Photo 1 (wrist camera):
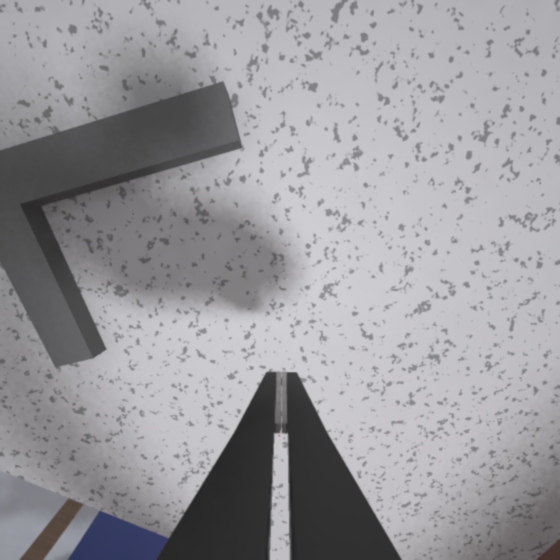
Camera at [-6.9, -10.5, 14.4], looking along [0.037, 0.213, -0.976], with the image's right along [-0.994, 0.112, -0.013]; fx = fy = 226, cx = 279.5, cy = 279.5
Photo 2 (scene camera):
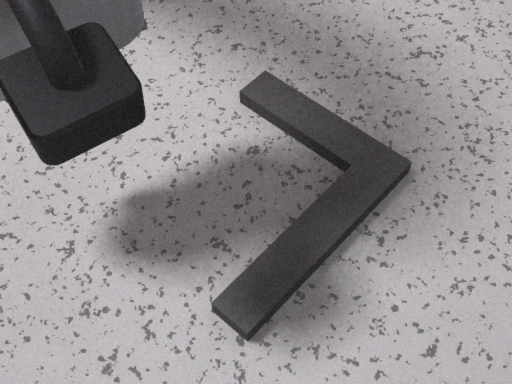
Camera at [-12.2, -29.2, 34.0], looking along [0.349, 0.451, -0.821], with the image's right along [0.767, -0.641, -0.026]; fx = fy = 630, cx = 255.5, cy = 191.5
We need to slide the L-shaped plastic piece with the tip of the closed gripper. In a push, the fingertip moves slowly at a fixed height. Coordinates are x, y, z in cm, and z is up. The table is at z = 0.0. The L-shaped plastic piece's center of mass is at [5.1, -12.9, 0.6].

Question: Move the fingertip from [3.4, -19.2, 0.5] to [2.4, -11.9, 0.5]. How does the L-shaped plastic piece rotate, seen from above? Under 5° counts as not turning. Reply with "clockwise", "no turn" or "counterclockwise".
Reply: clockwise
